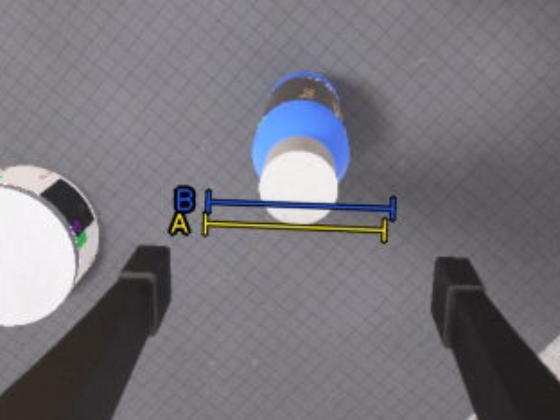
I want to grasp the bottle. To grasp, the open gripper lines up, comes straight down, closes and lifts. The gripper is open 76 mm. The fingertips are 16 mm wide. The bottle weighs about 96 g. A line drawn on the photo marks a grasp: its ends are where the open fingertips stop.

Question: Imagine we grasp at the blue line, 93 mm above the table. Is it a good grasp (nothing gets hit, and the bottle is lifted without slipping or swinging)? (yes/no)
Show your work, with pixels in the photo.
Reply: Open fingertips: [208, 201] and [392, 208]
Way in: clear.
The fingers overlap it by 23 mm from their tips.
They meet a corner or a slope.
That's too steep for friction to hold.
Answer: no
